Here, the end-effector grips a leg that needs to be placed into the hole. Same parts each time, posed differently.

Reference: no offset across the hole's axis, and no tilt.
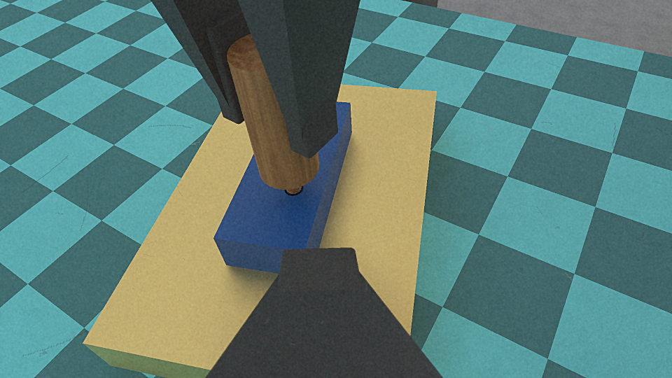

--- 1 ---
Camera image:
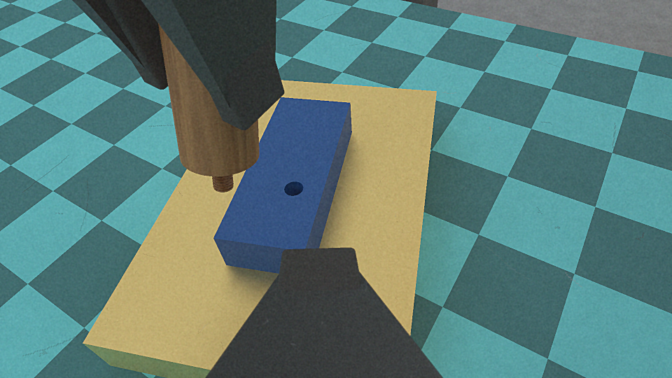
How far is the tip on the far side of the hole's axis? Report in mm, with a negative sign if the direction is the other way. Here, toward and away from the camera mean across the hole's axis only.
-18

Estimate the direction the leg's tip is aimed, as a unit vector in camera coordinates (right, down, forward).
[-0.07, 0.80, 0.60]

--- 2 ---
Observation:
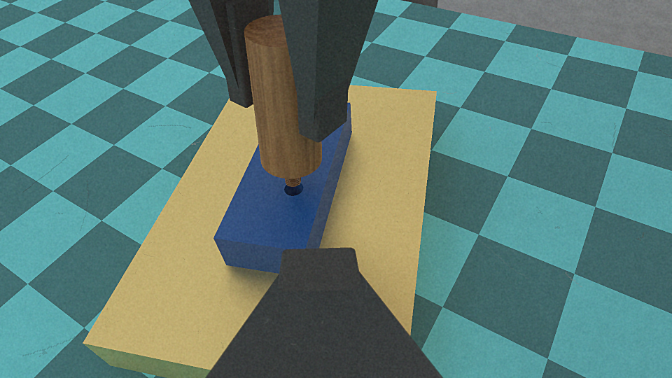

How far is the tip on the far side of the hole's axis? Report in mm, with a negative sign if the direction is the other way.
0

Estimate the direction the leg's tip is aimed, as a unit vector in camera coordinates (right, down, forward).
[-0.02, 0.72, 0.69]

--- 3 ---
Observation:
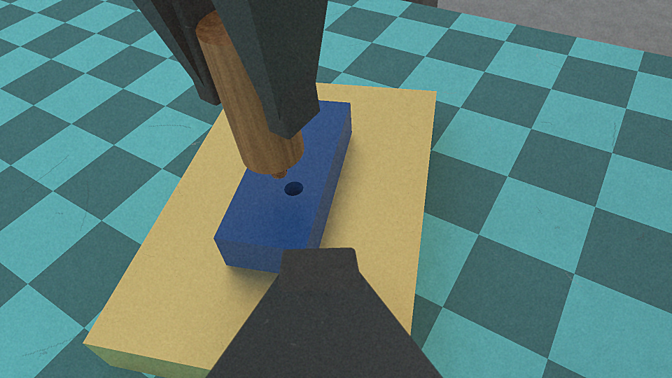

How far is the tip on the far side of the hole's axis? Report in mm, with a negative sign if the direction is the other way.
0

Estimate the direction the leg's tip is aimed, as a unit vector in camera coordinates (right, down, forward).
[0.09, 0.64, 0.76]

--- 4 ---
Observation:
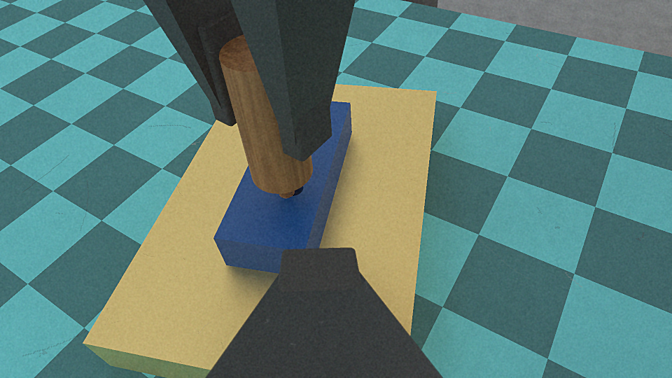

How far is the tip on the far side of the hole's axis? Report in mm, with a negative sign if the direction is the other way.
-3

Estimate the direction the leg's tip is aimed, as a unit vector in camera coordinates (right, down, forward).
[0.05, 0.68, 0.74]
